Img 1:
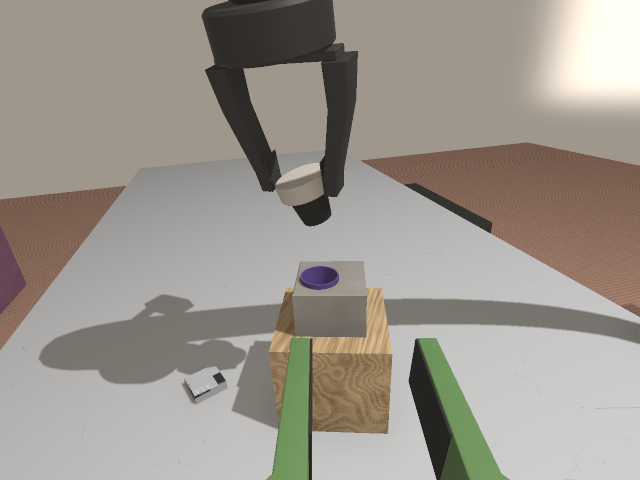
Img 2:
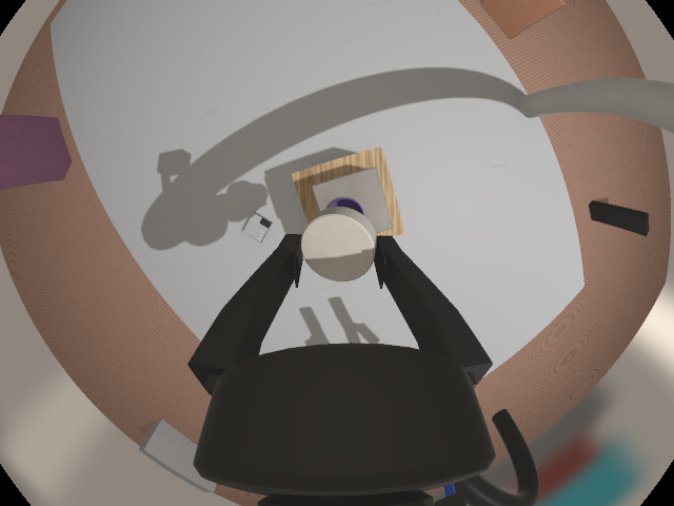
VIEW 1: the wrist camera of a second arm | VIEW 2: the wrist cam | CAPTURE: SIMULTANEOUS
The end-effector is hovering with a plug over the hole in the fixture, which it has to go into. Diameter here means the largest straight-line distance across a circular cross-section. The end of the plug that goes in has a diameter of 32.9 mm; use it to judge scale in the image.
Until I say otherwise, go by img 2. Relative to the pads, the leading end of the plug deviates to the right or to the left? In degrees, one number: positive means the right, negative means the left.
14

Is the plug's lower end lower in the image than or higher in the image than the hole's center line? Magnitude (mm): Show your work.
Leading end at (349, 224), hole at (345, 216)
Gap along the axis ≈ 57.4 mm
Pushed straight in, it lands at (345, 214)
Its miss has a component of 2.4 px toward the top of the picture
Scale that way ≈ 1.02 px/mm
Offset = 2.4 / 1.02 = 2.4 mm
Answer: 2.4 mm higher

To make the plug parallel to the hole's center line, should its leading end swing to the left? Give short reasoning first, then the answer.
Leading end at (349, 224)
30 mm back along its center line: (340, 242)
If it were straight, that would be at (352, 232)
The difference has a component of 11.5 px to the left
At about 1.59 px/mm, that's 11.5 / 1.59 = 7.2 mm
Its tail end leans asin(7.2 / 30) = 14° that way, so its leading end points to the right
Answer: Yes

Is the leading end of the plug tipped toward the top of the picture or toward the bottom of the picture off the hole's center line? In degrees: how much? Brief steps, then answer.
Leading end at (349, 224)
30 mm back along its center line: (340, 242)
If it were straight, that would be at (352, 232)
The difference has a component of 10.4 px toward the bottom of the picture
At about 1.55 px/mm, that's 10.4 / 1.55 = 6.7 mm
Its tail end leans asin(6.7 / 30) = 13° that way, so its leading end points toward the top of the picture
Answer: 13° up
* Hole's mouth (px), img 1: (319, 275)
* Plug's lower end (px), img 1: (317, 217)
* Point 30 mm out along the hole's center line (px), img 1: (318, 246)
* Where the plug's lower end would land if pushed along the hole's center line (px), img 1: (320, 274)
